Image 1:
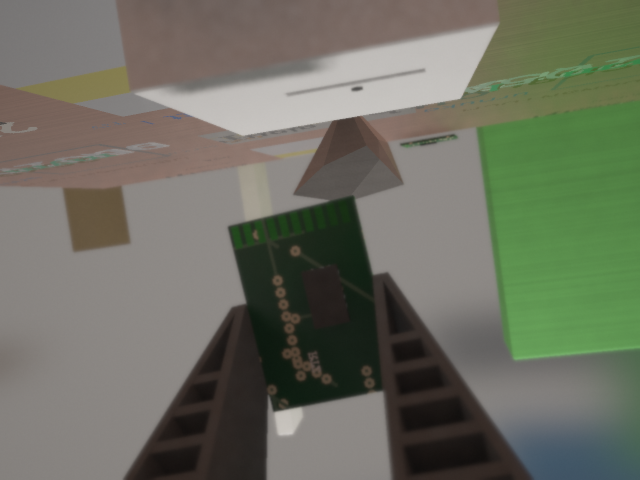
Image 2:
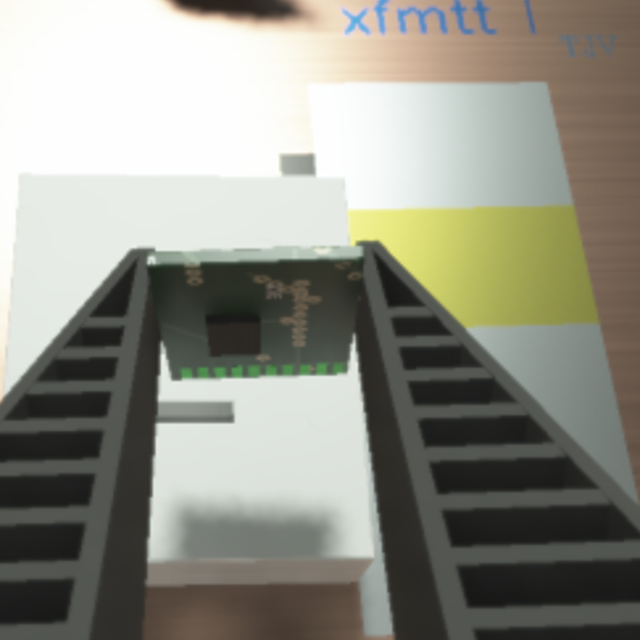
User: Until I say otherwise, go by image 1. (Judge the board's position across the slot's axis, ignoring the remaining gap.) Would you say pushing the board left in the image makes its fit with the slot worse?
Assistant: Yes

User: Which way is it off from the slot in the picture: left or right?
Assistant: Left

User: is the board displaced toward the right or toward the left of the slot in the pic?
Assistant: toward the left

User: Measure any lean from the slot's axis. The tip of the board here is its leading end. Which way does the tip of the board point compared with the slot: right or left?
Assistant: Left
